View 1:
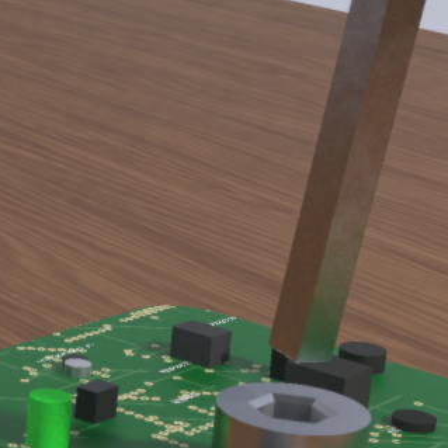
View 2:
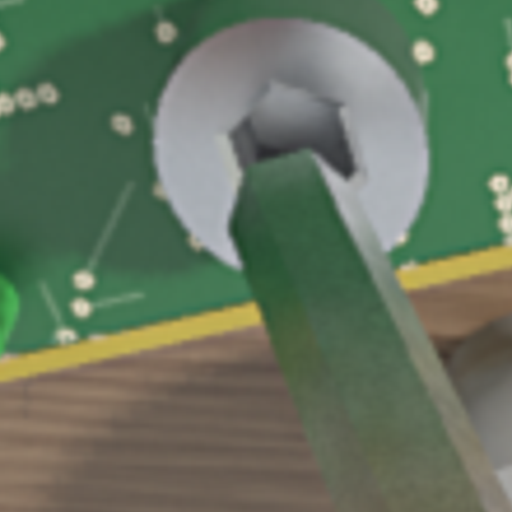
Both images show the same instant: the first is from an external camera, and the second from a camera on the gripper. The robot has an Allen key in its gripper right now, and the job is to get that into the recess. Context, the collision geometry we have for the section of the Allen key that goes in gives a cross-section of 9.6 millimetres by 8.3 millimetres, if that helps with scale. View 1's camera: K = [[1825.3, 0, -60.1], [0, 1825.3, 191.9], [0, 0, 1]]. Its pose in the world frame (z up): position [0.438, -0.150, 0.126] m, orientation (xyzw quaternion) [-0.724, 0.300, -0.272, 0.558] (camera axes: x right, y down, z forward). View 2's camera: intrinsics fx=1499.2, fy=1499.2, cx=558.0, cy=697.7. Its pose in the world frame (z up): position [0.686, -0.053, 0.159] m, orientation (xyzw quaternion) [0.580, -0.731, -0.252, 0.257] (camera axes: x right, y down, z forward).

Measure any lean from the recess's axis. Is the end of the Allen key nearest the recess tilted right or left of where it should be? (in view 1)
left
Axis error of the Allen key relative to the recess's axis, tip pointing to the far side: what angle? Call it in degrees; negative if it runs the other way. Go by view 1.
15.7
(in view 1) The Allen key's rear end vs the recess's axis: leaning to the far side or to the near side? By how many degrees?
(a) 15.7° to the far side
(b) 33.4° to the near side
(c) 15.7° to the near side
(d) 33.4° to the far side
c
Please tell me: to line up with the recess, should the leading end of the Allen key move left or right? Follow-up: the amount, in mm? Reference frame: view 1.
0.2 mm left
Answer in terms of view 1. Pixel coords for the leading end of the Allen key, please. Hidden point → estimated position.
(301, 346)
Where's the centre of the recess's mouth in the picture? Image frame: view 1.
(293, 407)
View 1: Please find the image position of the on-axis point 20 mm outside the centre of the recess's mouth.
(308, 263)
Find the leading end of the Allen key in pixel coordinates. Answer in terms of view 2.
(289, 205)
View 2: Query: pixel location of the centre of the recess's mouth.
(292, 158)
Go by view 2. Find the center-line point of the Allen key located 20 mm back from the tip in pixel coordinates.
(362, 369)
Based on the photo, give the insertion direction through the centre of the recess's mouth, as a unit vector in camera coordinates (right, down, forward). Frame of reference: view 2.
[-0.08, -0.67, 0.74]
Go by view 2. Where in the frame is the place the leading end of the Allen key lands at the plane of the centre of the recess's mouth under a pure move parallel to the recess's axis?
(295, 157)
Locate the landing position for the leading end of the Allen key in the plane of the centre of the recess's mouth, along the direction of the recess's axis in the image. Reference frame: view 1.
(294, 408)
